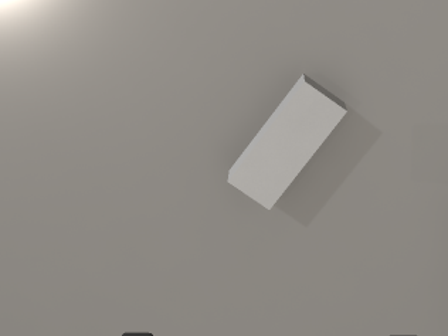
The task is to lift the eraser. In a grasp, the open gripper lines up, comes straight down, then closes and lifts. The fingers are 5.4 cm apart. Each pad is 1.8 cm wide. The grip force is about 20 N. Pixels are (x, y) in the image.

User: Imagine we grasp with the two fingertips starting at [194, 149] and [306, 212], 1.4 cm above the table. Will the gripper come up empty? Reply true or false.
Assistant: true
